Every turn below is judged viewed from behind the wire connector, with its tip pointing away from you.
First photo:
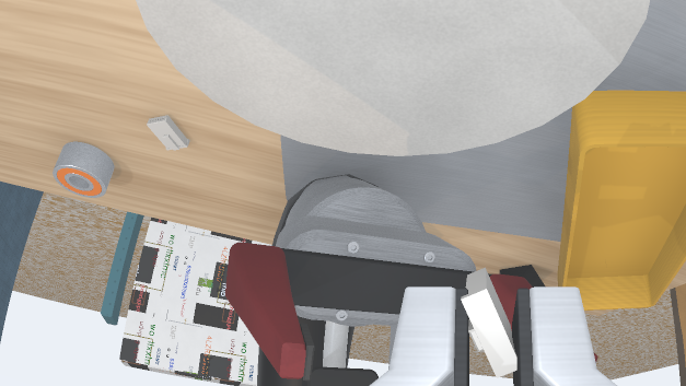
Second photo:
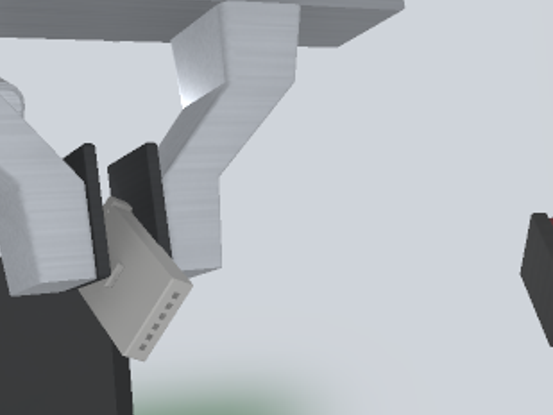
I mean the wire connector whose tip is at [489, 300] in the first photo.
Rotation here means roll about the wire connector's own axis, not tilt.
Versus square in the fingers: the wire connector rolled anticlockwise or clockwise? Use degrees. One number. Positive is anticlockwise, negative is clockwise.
23
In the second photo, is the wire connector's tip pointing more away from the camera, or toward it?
Toward
